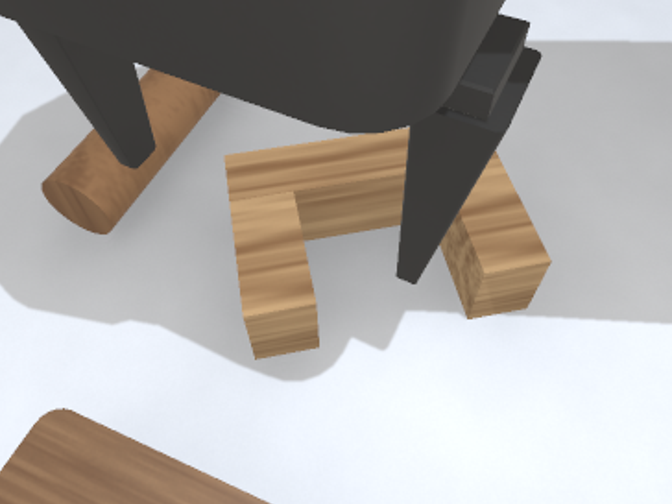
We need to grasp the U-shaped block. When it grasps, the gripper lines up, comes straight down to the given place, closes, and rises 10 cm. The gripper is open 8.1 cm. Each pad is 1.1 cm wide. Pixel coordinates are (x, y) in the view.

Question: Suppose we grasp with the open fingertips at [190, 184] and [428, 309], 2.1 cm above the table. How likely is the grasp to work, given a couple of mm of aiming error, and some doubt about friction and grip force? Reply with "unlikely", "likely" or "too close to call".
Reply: unlikely
